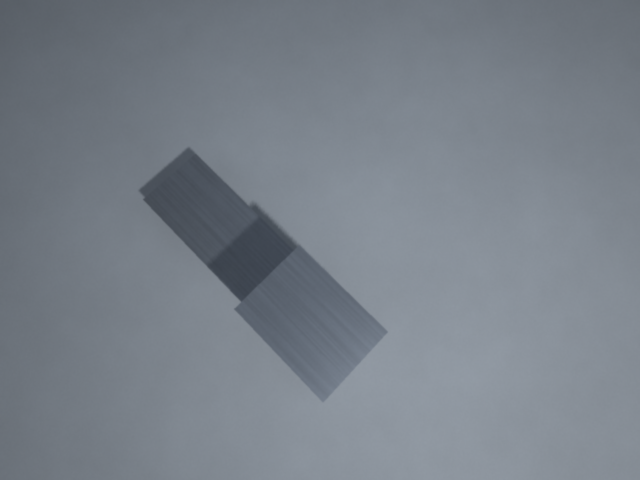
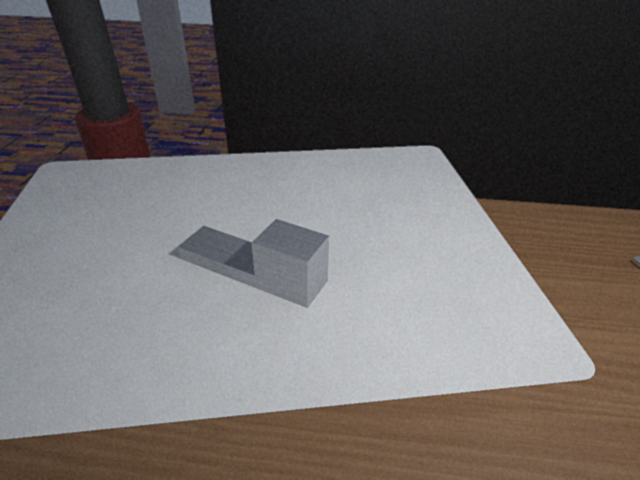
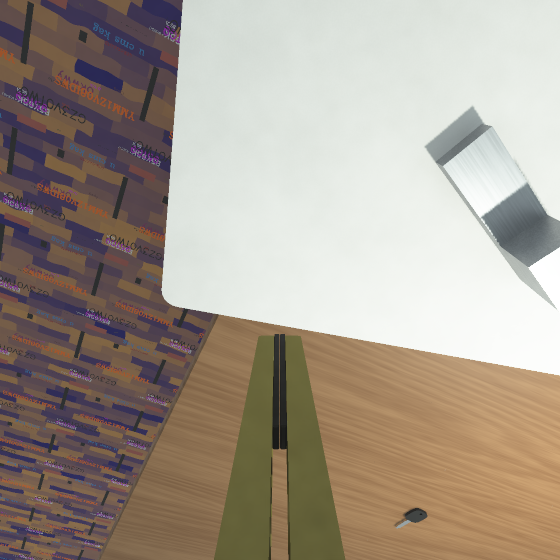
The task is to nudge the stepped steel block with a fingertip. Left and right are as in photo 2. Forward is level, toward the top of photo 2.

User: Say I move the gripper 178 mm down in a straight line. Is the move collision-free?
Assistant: Yes.
